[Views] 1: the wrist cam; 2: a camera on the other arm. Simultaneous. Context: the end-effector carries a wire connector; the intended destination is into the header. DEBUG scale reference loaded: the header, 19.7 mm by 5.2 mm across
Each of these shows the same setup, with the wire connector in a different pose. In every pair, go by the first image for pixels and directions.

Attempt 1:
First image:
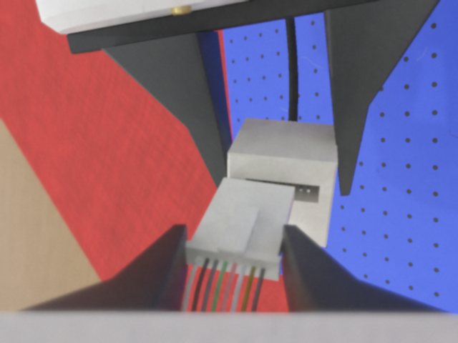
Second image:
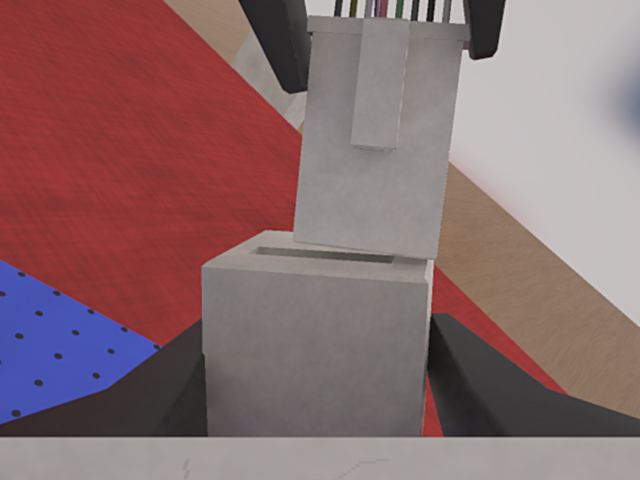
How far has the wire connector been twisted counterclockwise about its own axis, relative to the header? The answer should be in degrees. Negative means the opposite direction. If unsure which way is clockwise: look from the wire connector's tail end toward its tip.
0
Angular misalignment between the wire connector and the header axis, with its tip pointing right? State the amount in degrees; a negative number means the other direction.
+3

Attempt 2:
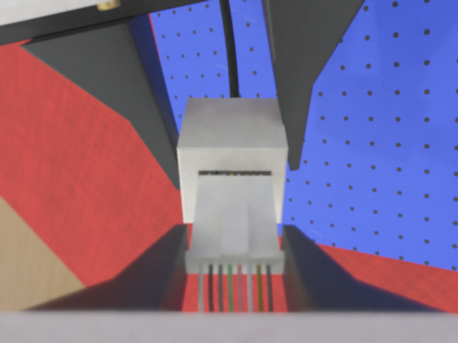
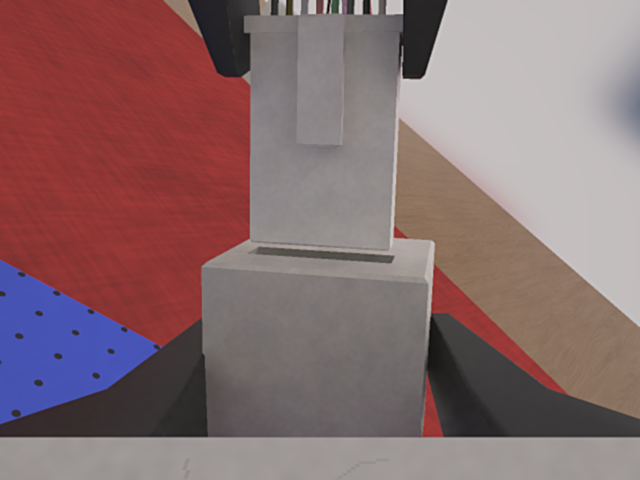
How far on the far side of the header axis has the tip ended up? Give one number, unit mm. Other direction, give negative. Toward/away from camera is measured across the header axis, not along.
0.0
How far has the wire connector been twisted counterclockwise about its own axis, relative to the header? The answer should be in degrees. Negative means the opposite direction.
0
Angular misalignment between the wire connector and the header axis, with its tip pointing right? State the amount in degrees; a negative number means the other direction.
0

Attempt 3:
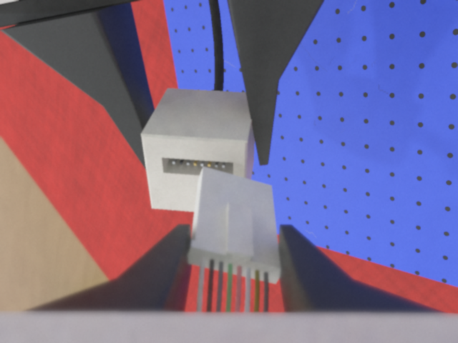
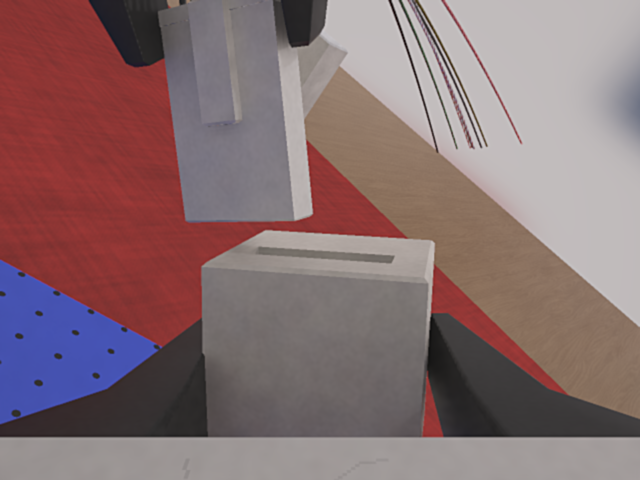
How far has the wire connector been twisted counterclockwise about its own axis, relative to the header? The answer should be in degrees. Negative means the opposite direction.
-19
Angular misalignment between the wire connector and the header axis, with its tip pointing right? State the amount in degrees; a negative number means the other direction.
-7

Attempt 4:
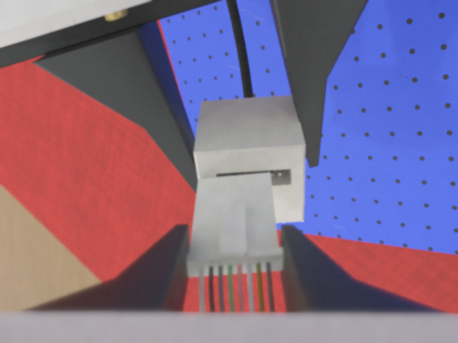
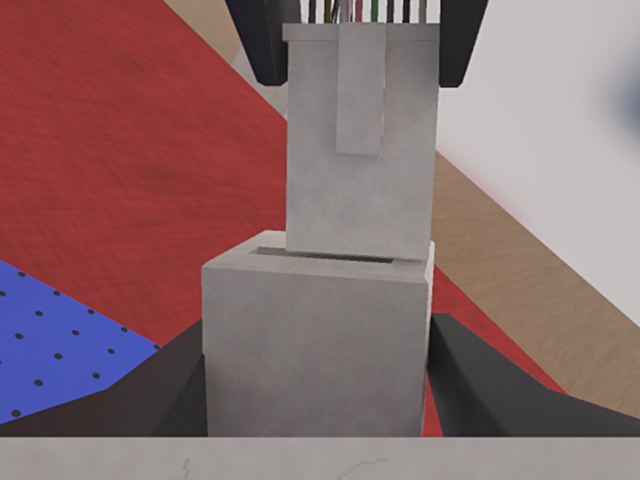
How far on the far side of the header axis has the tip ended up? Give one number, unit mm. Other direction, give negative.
+0.3
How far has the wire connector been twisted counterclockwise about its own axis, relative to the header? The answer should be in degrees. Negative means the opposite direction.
+2
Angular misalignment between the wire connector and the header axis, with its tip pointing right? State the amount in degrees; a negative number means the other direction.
0
